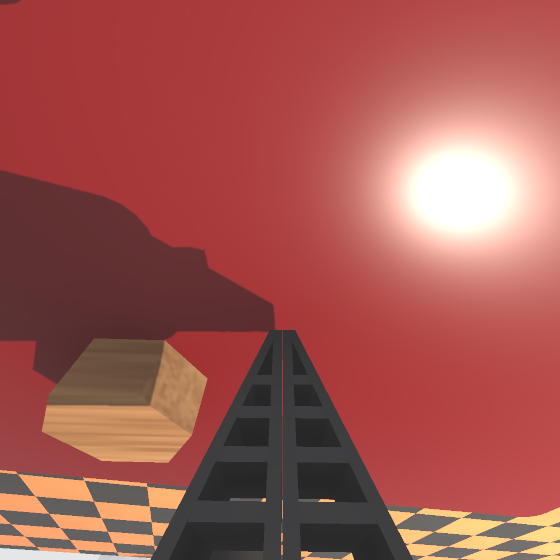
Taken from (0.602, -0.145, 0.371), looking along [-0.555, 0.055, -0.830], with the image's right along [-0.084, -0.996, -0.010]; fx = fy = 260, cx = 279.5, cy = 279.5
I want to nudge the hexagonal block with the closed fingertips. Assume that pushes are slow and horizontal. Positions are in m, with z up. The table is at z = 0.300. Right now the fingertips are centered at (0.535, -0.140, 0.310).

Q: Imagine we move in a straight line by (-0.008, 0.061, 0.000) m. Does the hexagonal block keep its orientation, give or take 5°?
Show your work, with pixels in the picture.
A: The push goes from (282, 343) to (118, 367).
In the picture, it goes mostly left.
The center of mass is at (132, 402). Projected to the push's height, it's at (134, 398).
The push's line passes above the center of mass.
Pushing left, above the center of mass, turns it counterclockwise.
Answer: No

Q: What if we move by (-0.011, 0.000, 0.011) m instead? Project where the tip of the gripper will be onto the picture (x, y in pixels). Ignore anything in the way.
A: (285, 392)
